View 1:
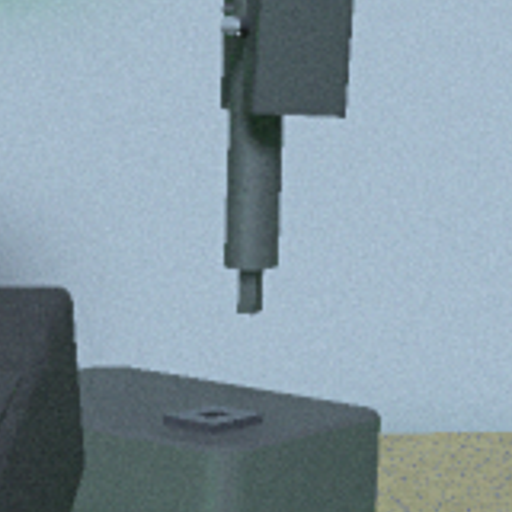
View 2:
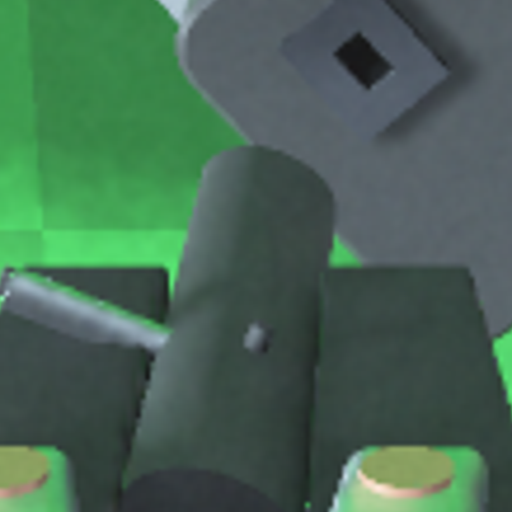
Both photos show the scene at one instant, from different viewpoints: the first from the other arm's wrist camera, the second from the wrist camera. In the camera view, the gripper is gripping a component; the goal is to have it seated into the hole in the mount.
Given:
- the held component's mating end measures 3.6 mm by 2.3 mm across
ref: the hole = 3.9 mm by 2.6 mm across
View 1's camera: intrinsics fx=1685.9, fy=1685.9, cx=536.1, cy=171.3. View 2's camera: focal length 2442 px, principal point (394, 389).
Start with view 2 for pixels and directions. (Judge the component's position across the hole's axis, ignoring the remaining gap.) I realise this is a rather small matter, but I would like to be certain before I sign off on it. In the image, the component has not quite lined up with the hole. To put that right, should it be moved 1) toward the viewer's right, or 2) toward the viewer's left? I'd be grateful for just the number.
1
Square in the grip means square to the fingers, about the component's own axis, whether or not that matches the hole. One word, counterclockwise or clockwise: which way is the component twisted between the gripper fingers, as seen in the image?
clockwise
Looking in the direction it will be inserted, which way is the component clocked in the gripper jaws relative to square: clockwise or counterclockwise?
Clockwise
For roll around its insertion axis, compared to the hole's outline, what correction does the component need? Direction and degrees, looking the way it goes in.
Clockwise 25°
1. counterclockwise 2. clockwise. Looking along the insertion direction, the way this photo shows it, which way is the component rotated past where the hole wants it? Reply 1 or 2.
1
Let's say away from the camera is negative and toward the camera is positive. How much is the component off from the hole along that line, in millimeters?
-3.9 mm
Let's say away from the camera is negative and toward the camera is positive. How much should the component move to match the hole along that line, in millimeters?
+3.9 mm
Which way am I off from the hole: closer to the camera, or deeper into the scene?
Deeper into the scene.
